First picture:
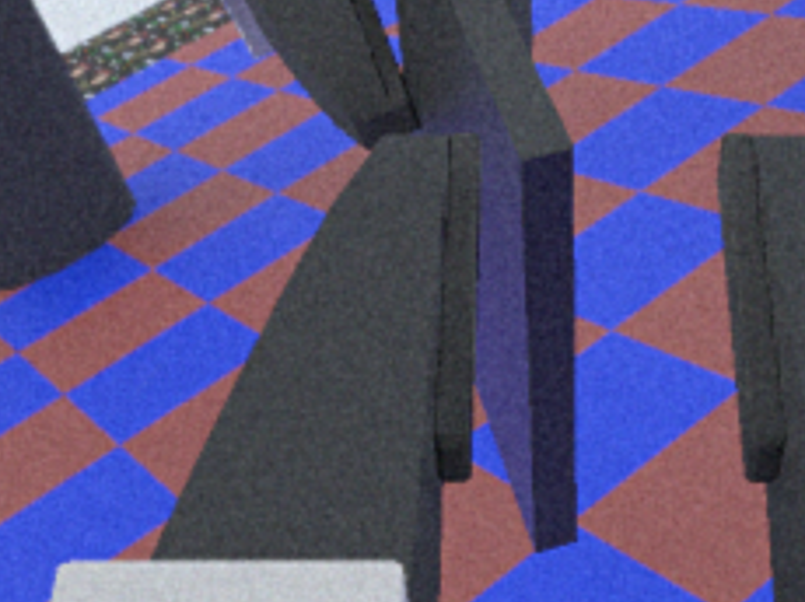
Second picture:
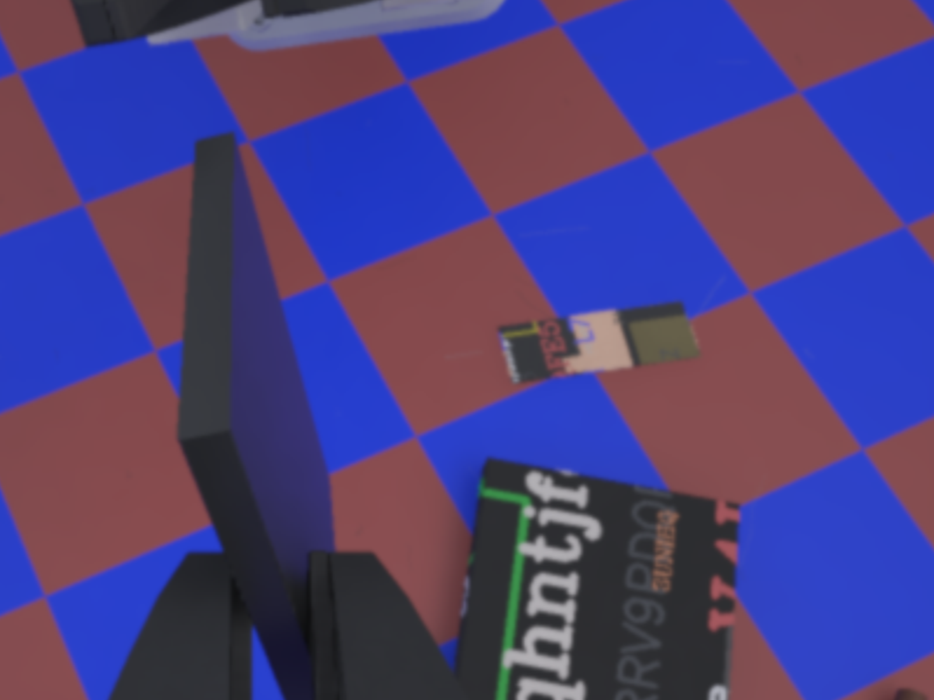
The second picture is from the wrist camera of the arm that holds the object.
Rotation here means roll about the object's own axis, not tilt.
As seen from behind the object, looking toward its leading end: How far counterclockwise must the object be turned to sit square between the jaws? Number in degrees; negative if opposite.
-14.4

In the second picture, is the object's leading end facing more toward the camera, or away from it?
away

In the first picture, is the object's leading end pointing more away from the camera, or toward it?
toward

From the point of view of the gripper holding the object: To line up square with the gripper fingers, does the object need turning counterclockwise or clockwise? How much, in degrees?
14.4° clockwise
